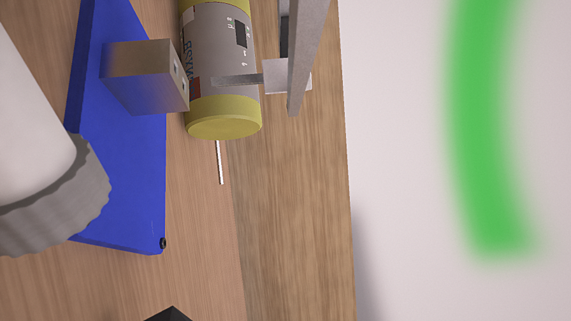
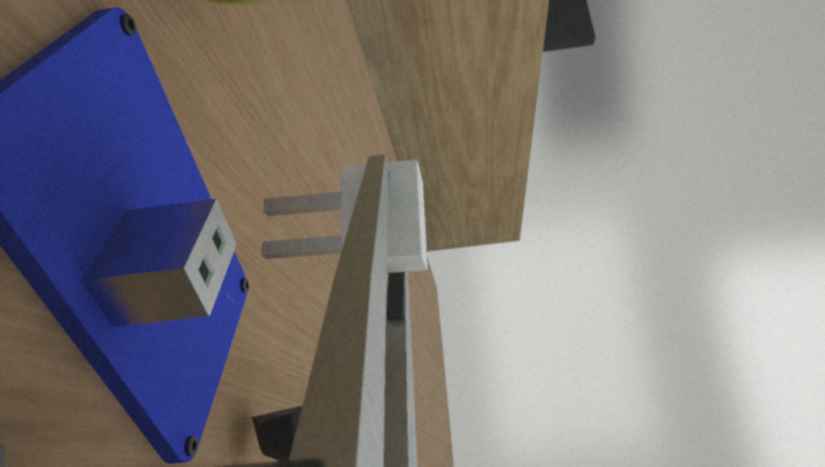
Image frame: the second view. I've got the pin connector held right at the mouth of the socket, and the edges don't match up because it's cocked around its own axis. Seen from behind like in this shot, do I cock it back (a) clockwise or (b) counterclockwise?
a
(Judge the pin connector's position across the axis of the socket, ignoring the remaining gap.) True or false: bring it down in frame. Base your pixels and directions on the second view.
True
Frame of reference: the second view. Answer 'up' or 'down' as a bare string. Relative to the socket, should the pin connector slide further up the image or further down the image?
down
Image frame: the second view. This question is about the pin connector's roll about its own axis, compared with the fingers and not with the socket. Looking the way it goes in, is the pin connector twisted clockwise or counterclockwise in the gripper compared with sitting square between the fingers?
It's twisted counterclockwise in the gripper.
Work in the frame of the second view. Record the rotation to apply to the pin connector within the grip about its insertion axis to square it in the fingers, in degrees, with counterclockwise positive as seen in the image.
-32°
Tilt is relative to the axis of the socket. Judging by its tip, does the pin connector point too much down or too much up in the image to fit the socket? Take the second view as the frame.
up
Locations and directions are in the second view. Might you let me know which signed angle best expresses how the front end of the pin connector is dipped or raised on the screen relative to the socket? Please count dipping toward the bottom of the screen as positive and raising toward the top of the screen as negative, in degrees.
-2°
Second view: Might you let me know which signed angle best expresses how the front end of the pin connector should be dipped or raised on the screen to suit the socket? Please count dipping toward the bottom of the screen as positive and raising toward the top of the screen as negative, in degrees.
+2°
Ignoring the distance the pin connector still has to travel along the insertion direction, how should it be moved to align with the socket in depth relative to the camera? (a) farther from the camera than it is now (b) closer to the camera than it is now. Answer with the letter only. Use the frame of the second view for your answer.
b
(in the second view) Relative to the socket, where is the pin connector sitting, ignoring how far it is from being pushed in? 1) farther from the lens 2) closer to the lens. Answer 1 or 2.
1
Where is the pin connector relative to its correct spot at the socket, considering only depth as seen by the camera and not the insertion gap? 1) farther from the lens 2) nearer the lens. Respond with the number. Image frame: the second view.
1
